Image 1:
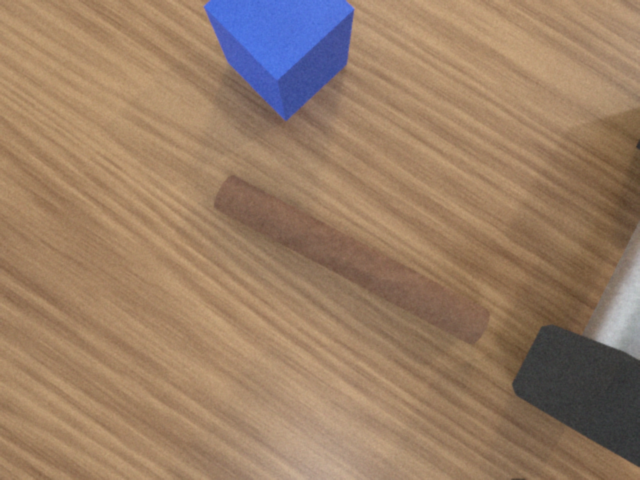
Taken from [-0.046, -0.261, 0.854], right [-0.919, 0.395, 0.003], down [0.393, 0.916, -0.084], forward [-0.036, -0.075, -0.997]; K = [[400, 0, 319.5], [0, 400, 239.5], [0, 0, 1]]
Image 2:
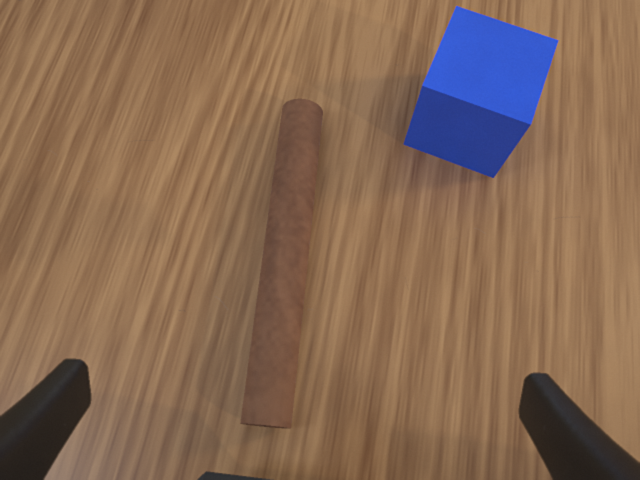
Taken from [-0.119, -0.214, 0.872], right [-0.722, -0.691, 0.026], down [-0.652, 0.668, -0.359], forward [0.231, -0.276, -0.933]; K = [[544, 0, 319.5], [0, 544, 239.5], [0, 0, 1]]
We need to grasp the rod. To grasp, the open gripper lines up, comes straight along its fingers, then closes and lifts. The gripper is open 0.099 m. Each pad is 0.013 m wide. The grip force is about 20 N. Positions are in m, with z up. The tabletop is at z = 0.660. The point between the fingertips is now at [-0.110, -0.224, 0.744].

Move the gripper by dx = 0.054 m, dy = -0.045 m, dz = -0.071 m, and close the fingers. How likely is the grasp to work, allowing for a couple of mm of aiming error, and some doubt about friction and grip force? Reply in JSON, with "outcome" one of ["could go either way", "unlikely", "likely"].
{"outcome": "could go either way"}

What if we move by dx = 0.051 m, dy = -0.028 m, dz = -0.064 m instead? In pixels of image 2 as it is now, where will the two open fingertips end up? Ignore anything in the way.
[128, 250] and [392, 259]

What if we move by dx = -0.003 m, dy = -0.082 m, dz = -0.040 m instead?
[336, 223] and [626, 233]

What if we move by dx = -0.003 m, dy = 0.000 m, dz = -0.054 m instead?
[158, 409] and [467, 418]

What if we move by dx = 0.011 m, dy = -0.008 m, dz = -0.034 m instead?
[131, 349] and [465, 359]

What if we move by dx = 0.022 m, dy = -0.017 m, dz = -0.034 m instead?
[131, 300] and [453, 311]

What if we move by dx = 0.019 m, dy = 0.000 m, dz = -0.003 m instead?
[45, 328] and [455, 341]

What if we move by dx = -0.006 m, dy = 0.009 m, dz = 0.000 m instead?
[71, 431] and [516, 443]
